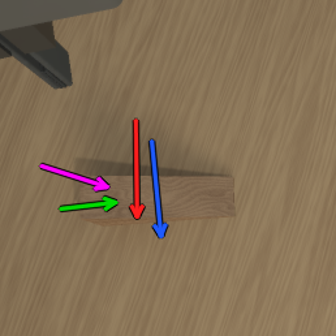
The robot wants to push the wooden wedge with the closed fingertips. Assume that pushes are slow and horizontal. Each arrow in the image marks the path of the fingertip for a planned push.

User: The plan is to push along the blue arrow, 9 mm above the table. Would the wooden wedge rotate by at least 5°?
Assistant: Yes.
